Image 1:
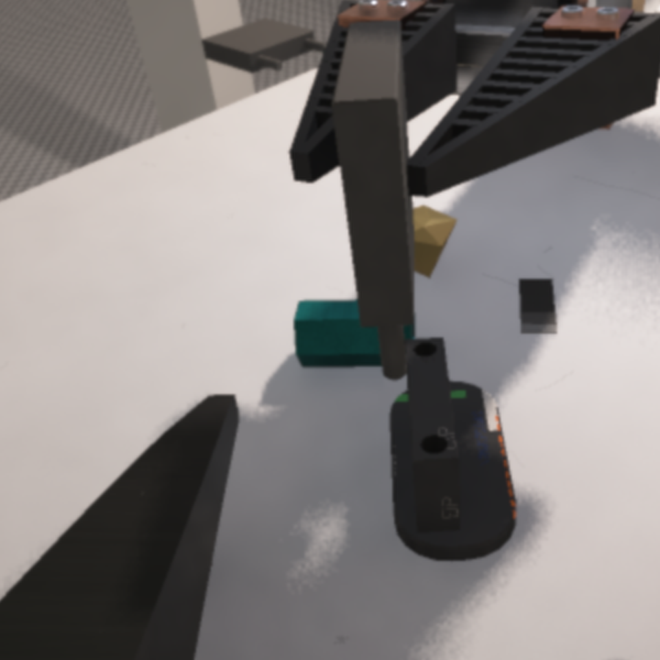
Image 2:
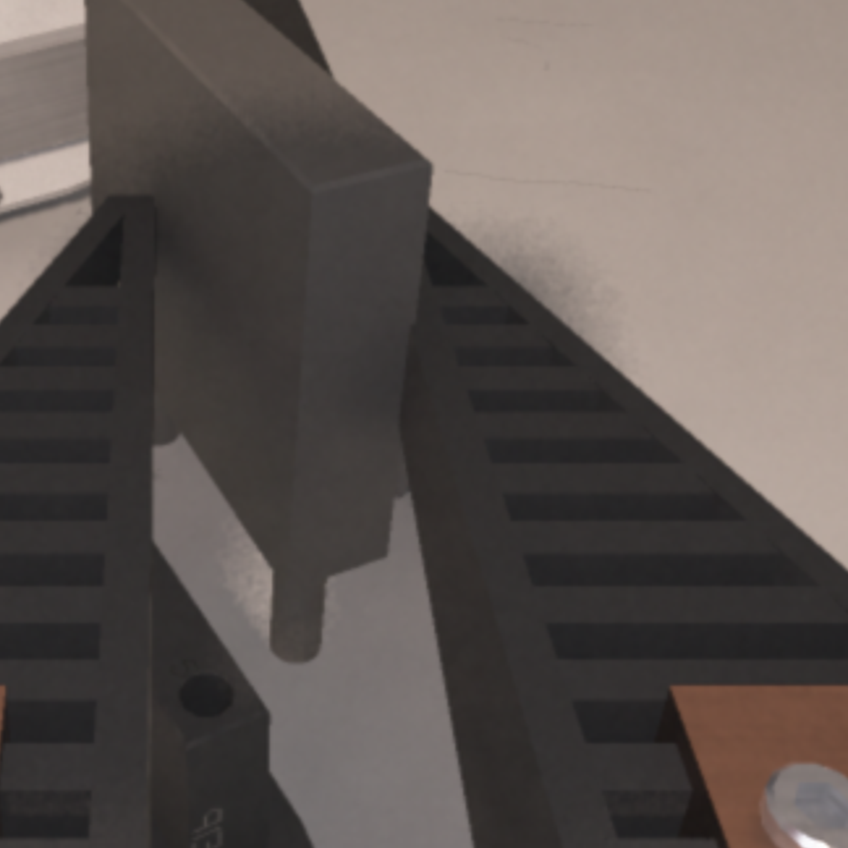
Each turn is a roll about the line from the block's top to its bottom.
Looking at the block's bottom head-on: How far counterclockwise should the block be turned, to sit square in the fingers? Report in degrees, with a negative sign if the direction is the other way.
24
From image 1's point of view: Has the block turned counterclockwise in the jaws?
Yes
